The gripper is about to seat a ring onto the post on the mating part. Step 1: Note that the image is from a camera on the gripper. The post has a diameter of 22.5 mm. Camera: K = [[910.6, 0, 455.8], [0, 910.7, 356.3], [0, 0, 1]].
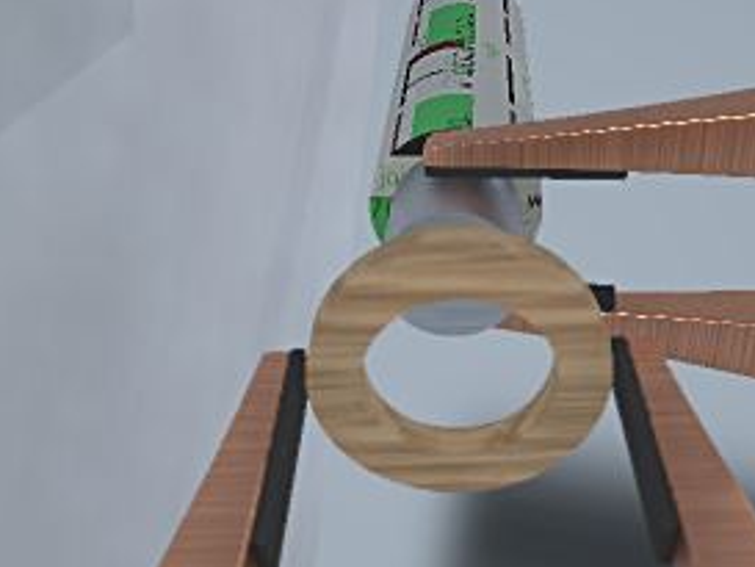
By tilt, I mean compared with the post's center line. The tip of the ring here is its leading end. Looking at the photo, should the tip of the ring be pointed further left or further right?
It should be pointed further right.
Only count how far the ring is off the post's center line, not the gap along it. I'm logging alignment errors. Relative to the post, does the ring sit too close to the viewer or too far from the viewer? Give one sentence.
It sits too close to the viewer.
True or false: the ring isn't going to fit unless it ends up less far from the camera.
False
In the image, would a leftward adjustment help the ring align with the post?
Yes
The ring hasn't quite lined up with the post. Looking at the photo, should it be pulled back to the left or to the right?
It should be pulled back to the left.
